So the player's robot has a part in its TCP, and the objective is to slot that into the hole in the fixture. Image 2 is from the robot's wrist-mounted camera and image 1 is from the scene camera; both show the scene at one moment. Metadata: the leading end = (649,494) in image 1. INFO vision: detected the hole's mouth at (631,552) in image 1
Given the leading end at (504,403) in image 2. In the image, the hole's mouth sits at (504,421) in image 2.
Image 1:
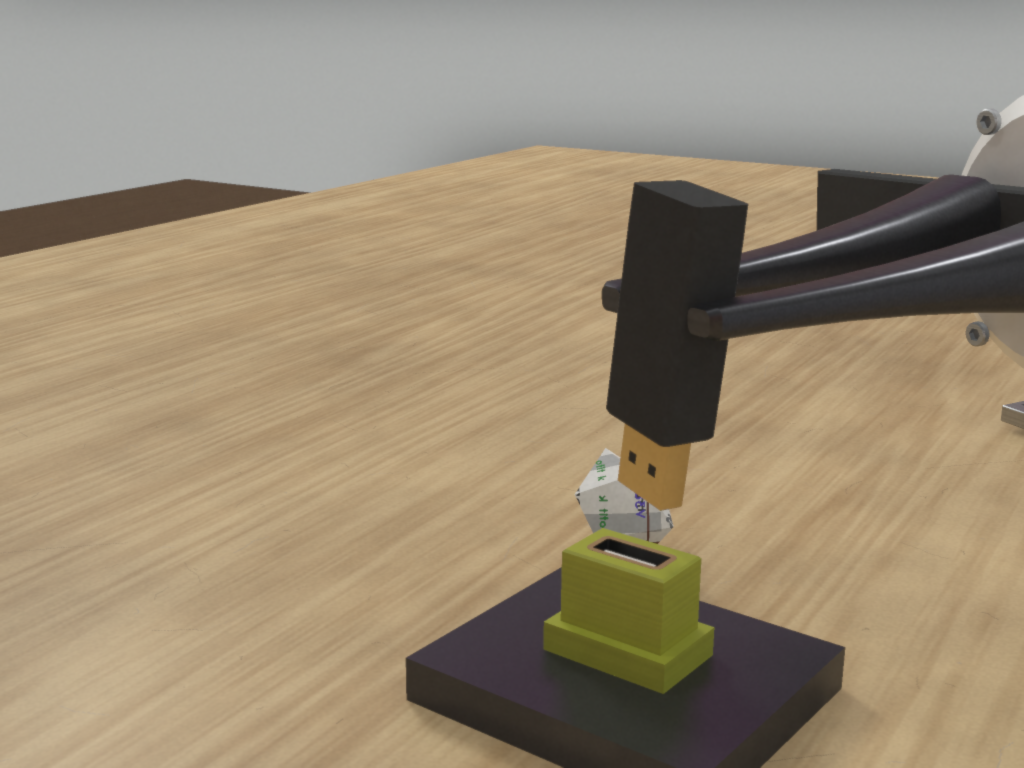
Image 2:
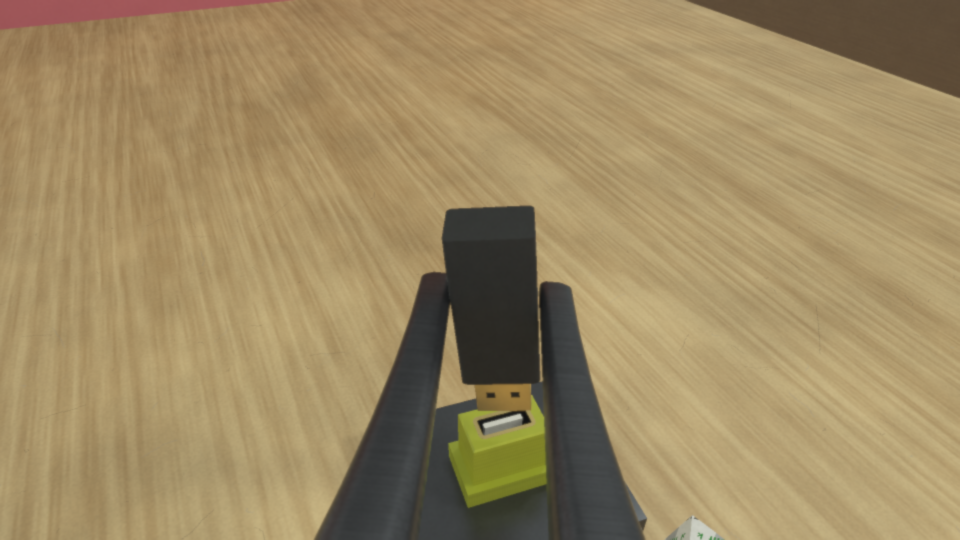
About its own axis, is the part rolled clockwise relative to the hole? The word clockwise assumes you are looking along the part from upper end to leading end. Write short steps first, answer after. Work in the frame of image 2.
Across its leading end, its midline runs from (478,403) to (531,403)
Matched to the hole, that would run from (479,411) to (529,395)
So it's rolled about 22° clockwise
Final answer: yes

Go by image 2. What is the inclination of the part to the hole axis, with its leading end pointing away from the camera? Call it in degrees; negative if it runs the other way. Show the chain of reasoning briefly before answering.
If it were straight, the part would be seen about 41° from end-on
It's seen about 39° from end-on
Its upper end leans 41 - 39 = 2° nearer to the camera, so its leading end points further from the camera
Final answer: 2

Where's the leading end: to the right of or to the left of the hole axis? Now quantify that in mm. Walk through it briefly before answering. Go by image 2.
Leading end at (504,403), hole at (504,421)
Gap along the axis ≈ 9.7 mm
Pushed straight in, it lands at (503,431)
Its miss has a component of 0.6 px to the left
Scale that way ≈ 4.25 px/mm
Offset = 0.6 / 4.25 = 0.1 mm
Final answer: 0.1 mm left

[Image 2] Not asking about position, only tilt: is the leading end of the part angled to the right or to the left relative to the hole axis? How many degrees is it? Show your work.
Leading end at (504,403)
30 mm back along its center line: (496,304)
If it were straight, that would be at (510,300)
The difference has a component of 13.9 px to the left
At about 5.12 px/mm, that's 13.9 / 5.12 = 2.7 mm
Its upper end leans asin(2.7 / 30) = 5° that way, so its leading end points to the right
Final answer: 5 degrees right

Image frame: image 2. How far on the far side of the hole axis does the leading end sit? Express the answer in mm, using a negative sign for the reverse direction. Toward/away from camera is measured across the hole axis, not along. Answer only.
-2.9
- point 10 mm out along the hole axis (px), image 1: (633,495)
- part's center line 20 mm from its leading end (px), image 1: (664,378)
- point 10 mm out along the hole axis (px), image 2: (505,392)
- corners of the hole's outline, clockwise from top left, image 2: (476,420), (524,407), (532,422), (483,436)
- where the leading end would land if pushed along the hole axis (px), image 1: (646,549)
